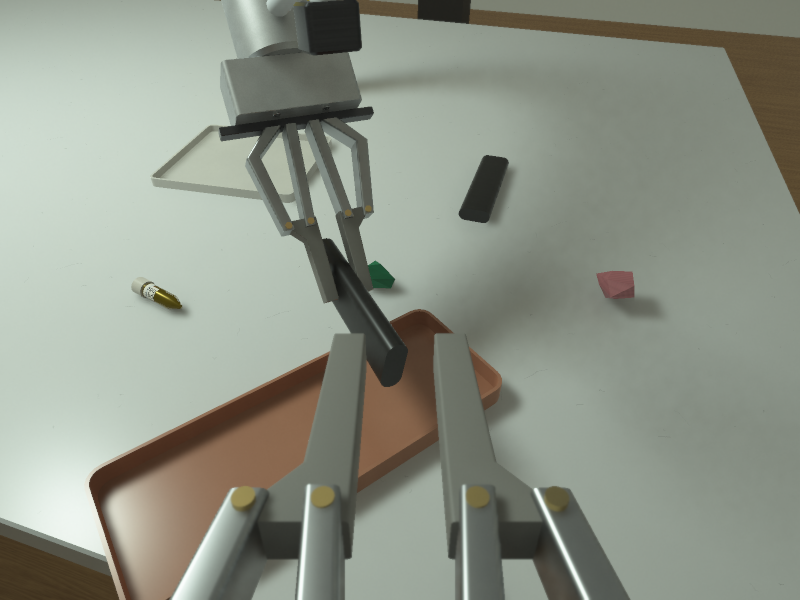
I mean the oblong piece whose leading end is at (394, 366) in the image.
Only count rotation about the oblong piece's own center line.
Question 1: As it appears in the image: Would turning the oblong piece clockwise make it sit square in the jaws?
No
